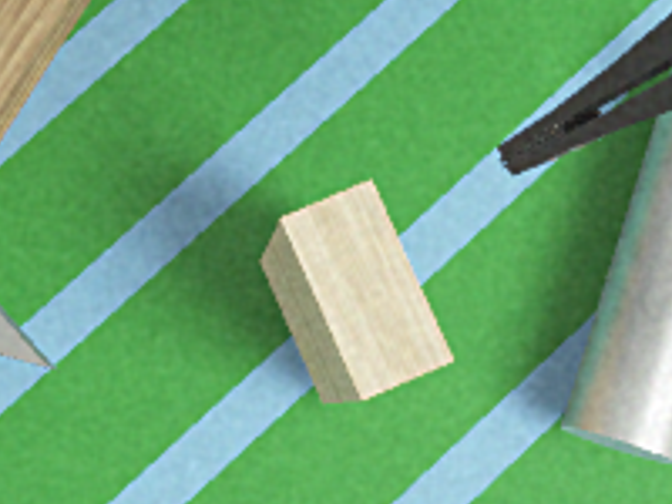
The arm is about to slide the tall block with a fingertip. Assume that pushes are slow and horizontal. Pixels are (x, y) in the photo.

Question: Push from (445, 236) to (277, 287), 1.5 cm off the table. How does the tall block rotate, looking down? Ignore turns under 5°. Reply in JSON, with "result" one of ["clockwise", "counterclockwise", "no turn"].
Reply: {"result": "counterclockwise"}

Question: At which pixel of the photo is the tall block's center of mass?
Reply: (344, 304)

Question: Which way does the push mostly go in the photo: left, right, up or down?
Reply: left
